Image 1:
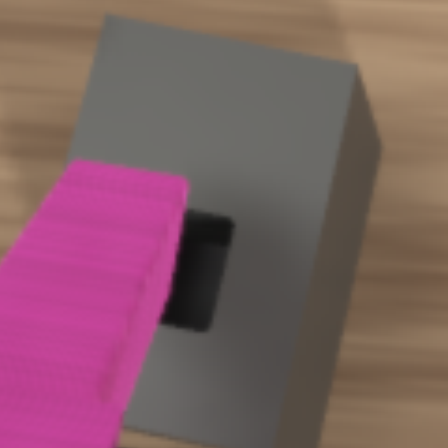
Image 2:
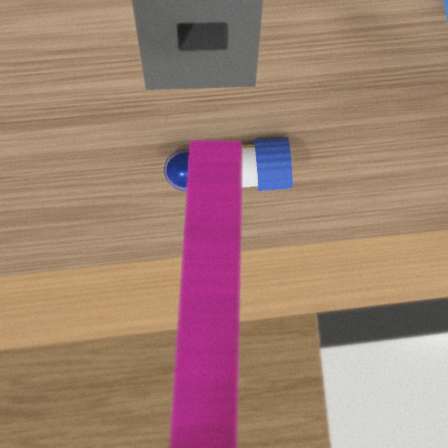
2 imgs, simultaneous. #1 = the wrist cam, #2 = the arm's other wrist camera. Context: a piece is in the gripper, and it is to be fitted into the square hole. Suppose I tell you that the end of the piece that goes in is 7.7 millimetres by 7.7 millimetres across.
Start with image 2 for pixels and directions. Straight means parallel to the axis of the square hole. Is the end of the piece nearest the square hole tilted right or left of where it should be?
right

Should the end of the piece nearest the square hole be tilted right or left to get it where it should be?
left

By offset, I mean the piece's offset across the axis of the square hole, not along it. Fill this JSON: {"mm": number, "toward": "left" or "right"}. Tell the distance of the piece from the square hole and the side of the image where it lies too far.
{"mm": 1, "toward": "right"}

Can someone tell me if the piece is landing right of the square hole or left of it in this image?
It's landing right of it.

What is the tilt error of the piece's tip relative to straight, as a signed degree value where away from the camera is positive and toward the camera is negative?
+17.0°

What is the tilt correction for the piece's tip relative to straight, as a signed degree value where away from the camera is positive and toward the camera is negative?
-17.0°
